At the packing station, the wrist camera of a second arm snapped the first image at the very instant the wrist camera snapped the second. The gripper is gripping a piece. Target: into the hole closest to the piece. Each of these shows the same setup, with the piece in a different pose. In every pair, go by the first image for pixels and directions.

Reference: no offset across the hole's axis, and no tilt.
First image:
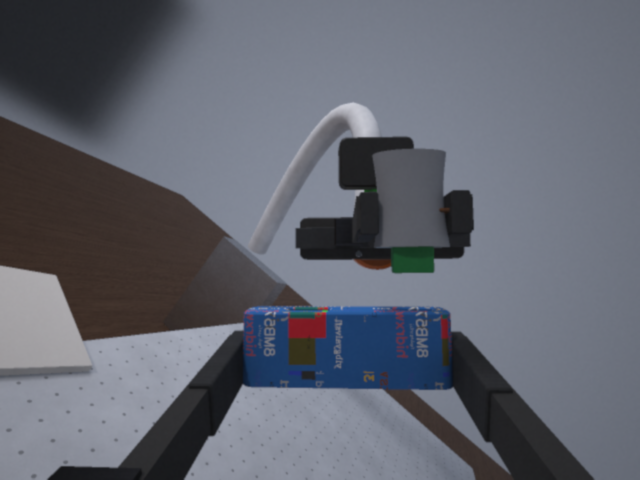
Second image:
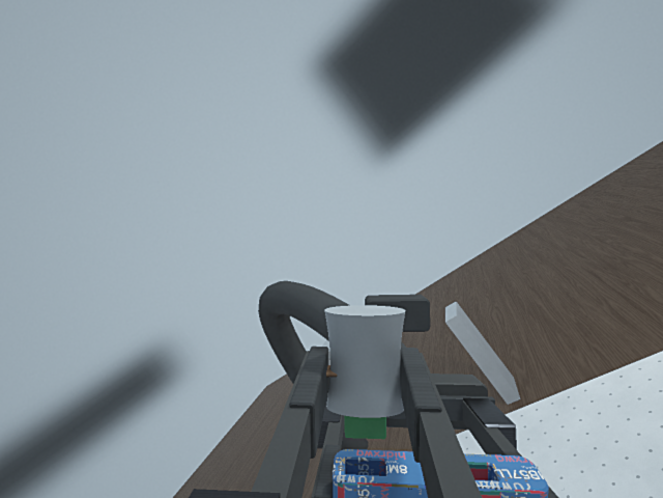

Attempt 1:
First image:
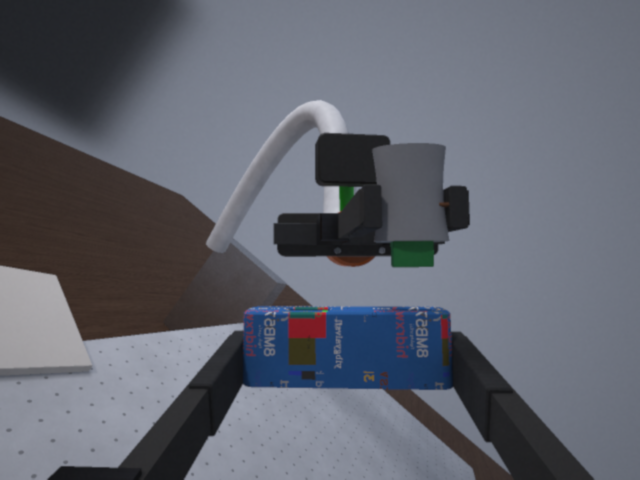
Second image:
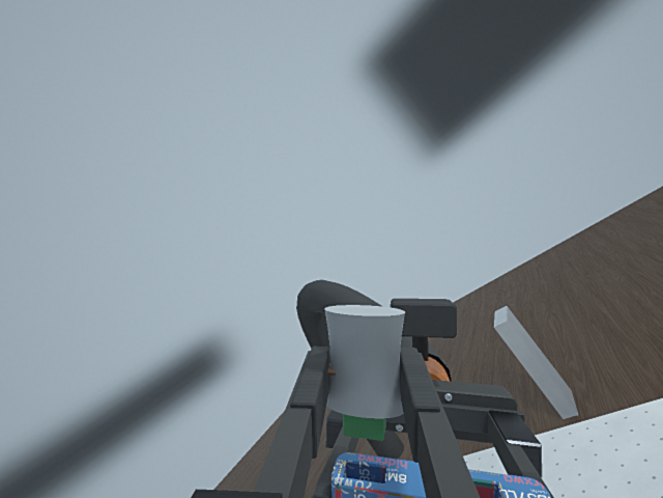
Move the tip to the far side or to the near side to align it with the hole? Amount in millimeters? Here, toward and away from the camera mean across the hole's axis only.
0 mm
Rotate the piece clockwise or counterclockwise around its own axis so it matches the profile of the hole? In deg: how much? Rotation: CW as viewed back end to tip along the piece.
0°
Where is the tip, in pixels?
[412, 267]
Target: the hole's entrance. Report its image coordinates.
[413, 308]
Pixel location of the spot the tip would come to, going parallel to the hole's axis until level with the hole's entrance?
[413, 308]

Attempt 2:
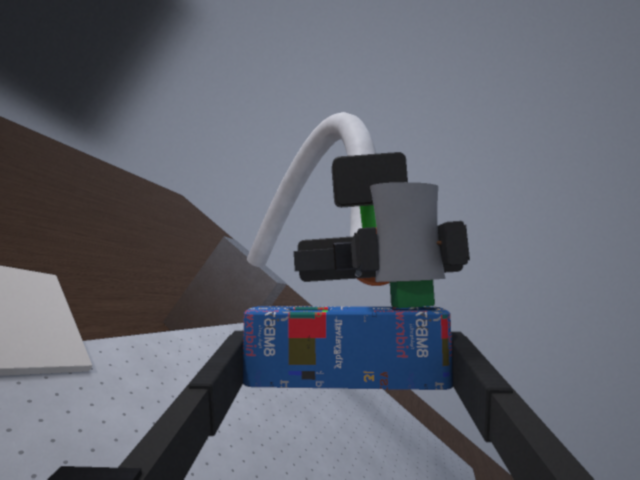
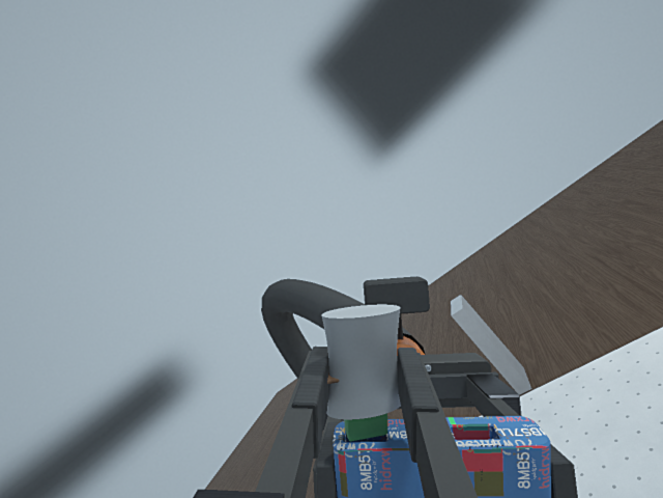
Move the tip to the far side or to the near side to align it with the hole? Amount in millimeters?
0 mm
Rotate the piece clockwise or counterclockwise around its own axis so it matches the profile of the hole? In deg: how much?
Clockwise, 16°
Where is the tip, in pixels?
[412, 306]
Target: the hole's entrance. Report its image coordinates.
[413, 308]
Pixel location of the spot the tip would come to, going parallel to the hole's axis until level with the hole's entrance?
[412, 308]

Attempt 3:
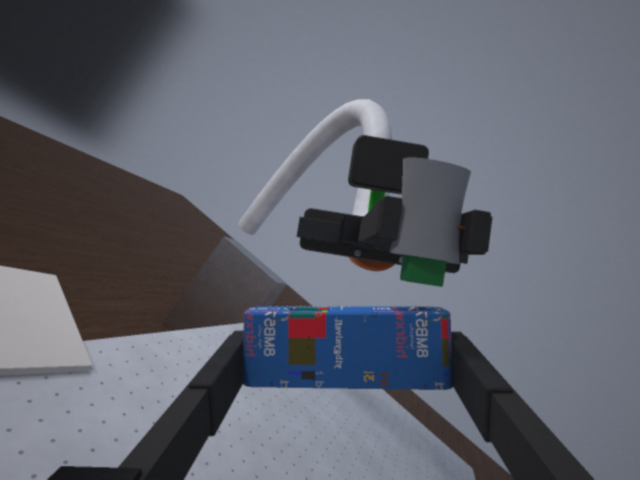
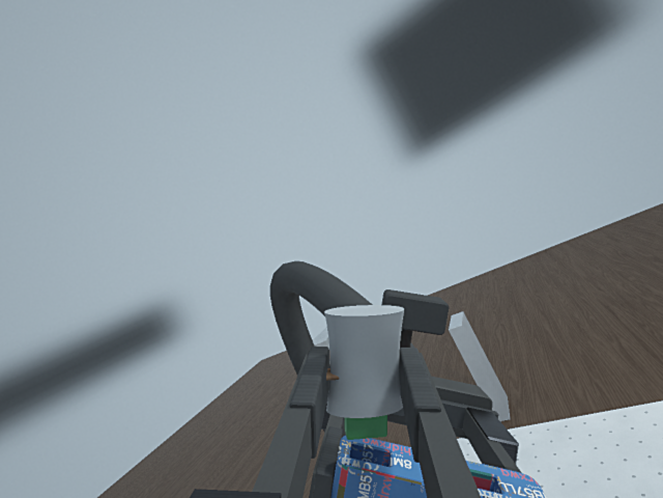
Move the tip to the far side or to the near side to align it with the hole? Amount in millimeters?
Near side, 3 mm
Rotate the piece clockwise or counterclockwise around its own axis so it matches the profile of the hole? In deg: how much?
Clockwise, 14°
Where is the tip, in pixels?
[420, 283]
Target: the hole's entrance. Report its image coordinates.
[413, 308]
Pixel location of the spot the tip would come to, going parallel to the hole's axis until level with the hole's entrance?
[421, 308]

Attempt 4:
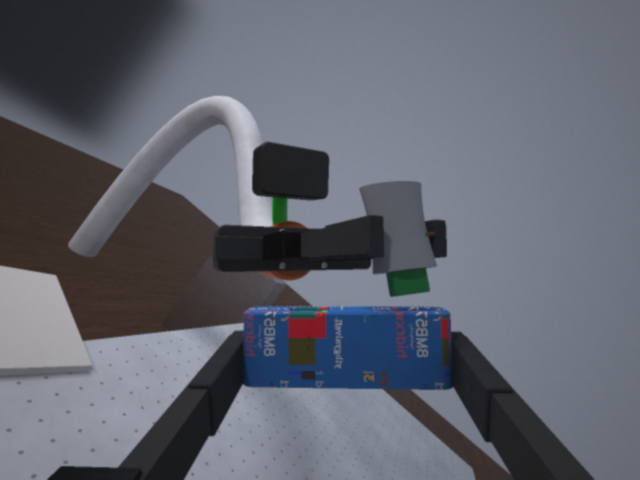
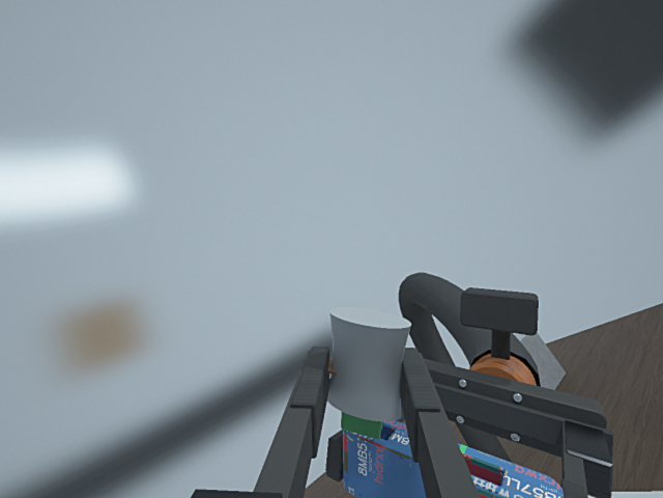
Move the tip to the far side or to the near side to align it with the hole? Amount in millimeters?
Near side, 9 mm
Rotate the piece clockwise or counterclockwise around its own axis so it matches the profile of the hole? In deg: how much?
Clockwise, 16°
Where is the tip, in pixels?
[410, 294]
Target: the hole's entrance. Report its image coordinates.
[413, 308]
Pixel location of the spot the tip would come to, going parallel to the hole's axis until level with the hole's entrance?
[410, 305]
